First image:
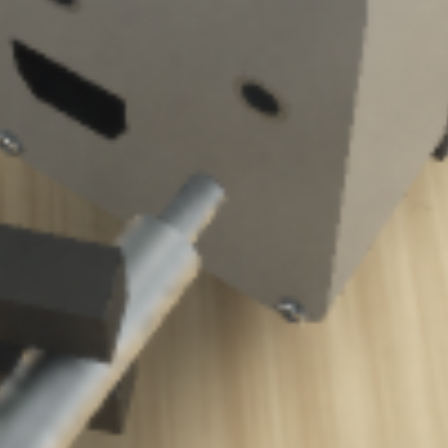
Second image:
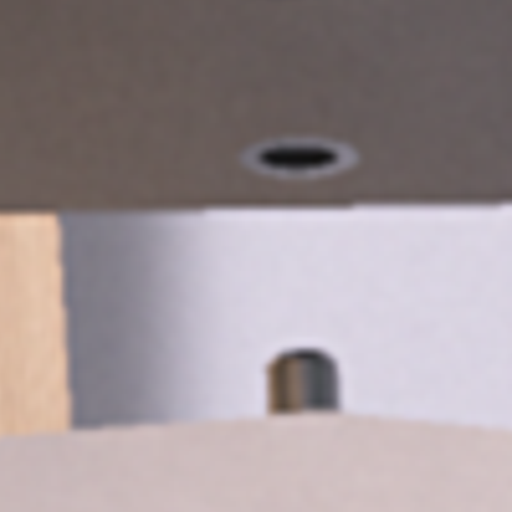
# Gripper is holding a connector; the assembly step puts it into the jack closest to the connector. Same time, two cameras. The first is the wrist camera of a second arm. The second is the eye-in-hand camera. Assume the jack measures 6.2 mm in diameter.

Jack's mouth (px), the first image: (260, 99)
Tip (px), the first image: (210, 184)
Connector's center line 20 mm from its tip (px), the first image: (125, 296)
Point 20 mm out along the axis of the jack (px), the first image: (180, 207)
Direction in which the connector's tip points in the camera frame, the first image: [0.58, -0.63, 0.52]
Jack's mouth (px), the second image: (298, 157)
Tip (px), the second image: (301, 354)
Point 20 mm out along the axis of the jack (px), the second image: (300, 420)
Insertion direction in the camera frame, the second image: [-0.02, -0.92, 0.38]
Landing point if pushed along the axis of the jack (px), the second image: (299, 163)
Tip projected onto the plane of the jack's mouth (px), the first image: (269, 103)
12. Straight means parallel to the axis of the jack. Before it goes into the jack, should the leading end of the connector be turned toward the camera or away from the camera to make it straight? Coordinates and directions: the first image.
toward
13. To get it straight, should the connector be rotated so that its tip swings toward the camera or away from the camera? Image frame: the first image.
Toward the camera
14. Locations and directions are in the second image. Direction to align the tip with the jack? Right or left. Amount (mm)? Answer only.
0.1 mm left
